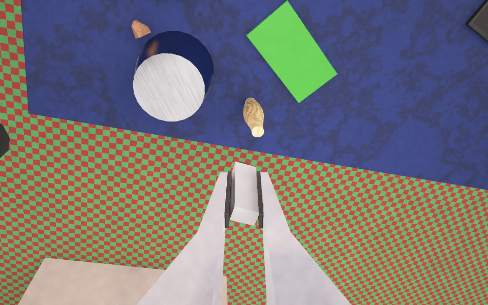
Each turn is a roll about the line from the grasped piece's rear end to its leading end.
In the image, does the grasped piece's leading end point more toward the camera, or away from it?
Away
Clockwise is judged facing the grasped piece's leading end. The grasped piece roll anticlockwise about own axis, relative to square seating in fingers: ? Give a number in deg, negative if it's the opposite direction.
18
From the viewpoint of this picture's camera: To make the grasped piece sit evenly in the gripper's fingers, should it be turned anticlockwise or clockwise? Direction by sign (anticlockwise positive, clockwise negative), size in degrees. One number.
18
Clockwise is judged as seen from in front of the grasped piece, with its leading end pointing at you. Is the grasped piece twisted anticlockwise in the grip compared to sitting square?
Yes
